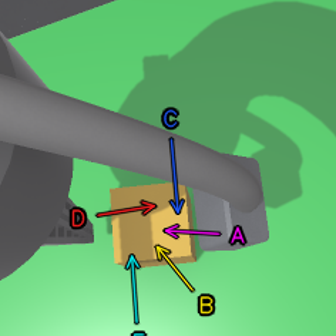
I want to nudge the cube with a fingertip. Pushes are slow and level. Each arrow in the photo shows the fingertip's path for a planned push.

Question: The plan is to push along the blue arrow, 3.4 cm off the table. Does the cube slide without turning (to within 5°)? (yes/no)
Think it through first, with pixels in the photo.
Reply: The push goes from (171, 139) to (177, 212).
In the photo, it goes mostly down.
The center of mass is at (156, 228). Projected to the push's height, it's at (153, 225).
The push's line passes right of the center of mass.
Pushing down, right of the center of mass, turns it clockwise.
Answer: no
